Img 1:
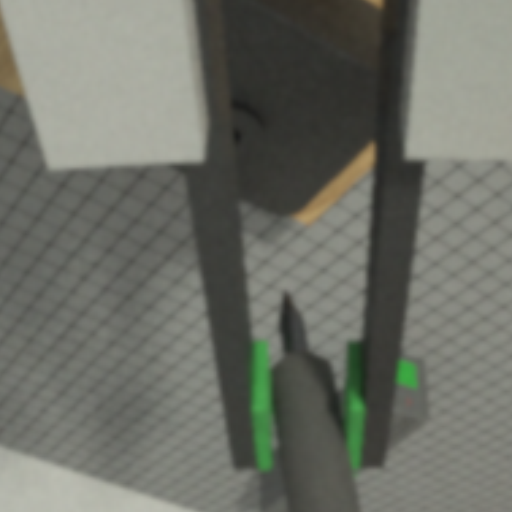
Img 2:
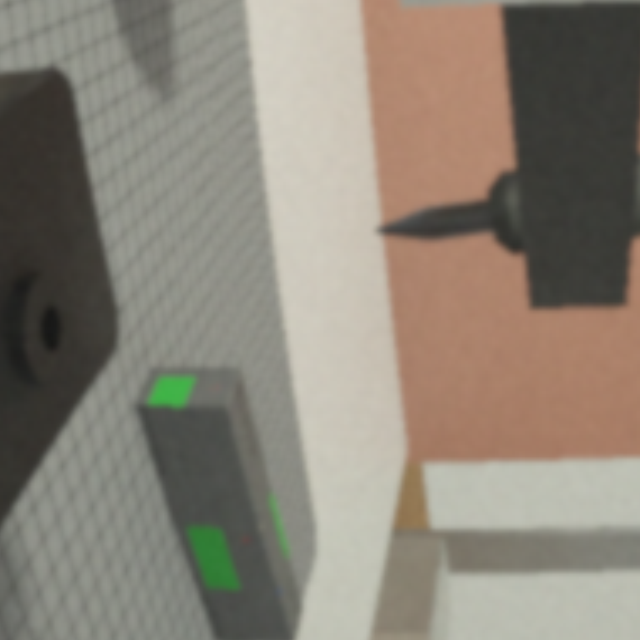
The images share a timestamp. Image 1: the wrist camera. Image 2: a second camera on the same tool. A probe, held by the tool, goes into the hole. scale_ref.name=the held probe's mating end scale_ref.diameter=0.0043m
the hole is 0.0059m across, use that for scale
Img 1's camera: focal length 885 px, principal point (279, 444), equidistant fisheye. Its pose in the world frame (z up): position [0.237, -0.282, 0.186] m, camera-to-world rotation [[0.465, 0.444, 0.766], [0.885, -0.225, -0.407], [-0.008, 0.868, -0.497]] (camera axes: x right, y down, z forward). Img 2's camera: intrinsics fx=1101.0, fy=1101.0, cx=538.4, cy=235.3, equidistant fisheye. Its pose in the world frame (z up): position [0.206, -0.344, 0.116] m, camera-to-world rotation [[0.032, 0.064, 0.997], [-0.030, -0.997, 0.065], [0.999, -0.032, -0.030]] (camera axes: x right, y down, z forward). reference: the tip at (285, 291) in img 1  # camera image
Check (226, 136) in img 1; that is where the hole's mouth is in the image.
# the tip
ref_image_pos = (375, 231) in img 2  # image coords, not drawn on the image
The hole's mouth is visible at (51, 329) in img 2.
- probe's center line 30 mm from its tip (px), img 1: (314, 452)
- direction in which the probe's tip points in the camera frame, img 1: [-0.14, -0.88, 0.46]
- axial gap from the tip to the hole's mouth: 41 mm
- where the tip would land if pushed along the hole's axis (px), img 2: (63, 241)
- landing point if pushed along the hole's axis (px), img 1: (286, 130)
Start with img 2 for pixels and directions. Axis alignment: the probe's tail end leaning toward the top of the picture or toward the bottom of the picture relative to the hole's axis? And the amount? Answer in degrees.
up, 6°
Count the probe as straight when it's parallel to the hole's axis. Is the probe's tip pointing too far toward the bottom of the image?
Yes
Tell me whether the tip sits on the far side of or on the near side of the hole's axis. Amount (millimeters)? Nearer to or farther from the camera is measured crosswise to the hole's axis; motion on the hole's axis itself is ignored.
far side, 4 mm
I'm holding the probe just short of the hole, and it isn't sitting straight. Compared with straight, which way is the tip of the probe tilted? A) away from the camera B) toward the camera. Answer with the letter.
B
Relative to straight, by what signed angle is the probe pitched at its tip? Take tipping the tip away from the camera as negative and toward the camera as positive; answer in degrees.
+6°
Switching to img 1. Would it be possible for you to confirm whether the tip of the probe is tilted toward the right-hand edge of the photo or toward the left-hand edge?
It is tilted toward the left-hand edge.
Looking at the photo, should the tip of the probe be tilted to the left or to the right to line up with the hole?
To the right.
